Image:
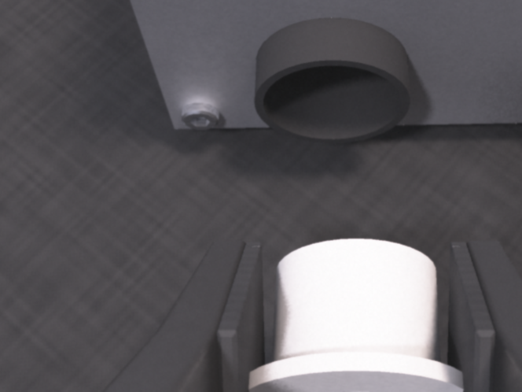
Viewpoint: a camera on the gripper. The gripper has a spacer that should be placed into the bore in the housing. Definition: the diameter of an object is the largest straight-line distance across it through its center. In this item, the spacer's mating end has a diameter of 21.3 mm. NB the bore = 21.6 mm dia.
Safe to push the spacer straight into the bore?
Not yet. Swing the spacer's tail end 2 degrees to the far side, pivoting on its leading end. Shift the spacer 3.1 mm left and 5.4 mm to the far side. Then slide it straight in.
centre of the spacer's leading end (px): [356, 273]
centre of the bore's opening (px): [332, 104]
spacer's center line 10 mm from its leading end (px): [356, 347]
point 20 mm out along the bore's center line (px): [333, 222]
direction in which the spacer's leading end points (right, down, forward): [0.00, -0.83, 0.56]
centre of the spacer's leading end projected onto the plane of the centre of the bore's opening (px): [352, 85]
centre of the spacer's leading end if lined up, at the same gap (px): [333, 288]
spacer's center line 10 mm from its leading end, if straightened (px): [357, 348]
